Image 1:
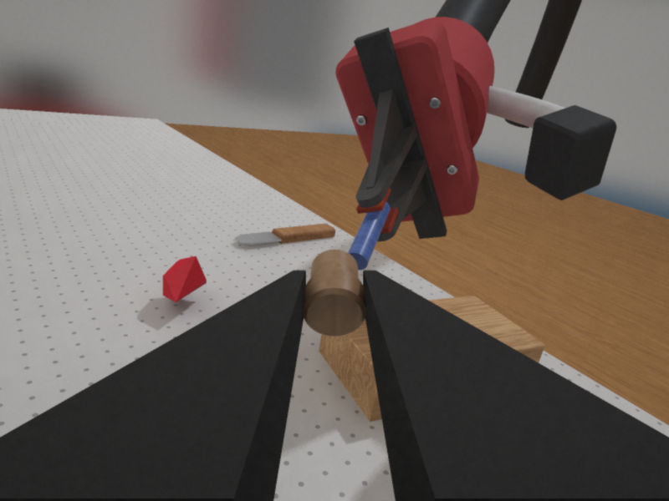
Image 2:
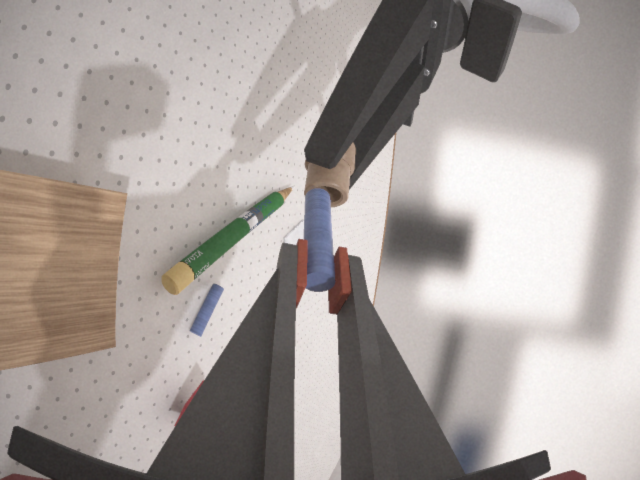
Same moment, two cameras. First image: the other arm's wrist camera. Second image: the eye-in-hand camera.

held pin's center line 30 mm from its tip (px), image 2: [318, 272]
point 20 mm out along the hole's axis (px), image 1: [334, 237]
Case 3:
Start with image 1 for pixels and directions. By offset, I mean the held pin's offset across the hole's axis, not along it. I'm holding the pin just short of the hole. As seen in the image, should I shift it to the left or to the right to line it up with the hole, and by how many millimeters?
To the left, 7.6 mm
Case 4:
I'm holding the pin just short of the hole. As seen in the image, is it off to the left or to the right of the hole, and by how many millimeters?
To the right, 7.6 mm
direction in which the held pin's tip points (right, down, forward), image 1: [-0.32, 0.63, -0.71]
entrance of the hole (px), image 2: [326, 196]
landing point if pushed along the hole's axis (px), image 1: [357, 272]
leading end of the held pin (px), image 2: [317, 198]
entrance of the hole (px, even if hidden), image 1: [334, 268]
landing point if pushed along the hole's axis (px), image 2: [319, 183]
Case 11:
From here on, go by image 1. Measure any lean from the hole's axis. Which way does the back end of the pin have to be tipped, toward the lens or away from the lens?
Away from the lens
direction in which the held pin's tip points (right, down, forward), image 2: [-0.01, -0.70, 0.71]
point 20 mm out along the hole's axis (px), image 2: [319, 248]
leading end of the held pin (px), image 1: [356, 261]
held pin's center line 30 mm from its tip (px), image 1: [378, 212]
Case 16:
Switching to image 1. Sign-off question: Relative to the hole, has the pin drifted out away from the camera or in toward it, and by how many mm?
Out away from the camera, 1.8 mm
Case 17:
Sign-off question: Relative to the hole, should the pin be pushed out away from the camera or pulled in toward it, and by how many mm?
In toward the camera, 1.8 mm
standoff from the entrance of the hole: 6.2 mm
